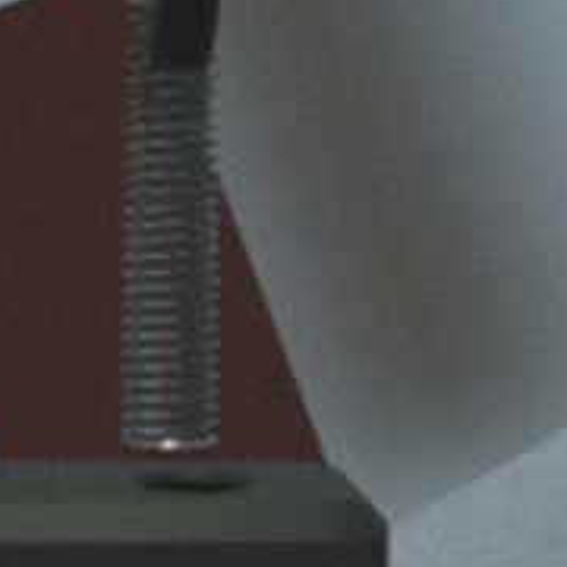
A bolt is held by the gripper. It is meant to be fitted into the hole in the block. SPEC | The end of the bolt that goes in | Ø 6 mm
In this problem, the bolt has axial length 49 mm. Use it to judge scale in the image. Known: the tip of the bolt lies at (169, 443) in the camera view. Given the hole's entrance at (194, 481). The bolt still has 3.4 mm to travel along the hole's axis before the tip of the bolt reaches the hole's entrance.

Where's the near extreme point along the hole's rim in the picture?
(194, 491)
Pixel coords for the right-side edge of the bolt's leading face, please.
(217, 443)
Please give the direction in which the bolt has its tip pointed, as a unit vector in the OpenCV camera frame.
[-0.01, 0.99, 0.14]
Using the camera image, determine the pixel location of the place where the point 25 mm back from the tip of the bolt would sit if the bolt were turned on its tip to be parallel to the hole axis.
(175, 29)
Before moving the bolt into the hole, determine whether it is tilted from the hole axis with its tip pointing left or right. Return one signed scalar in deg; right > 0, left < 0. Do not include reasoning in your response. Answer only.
0
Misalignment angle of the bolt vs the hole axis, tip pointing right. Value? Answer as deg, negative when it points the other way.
0
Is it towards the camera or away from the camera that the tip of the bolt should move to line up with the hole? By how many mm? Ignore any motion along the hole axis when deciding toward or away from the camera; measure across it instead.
away, 5.7 mm
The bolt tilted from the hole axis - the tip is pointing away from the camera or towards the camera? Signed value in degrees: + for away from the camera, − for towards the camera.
0
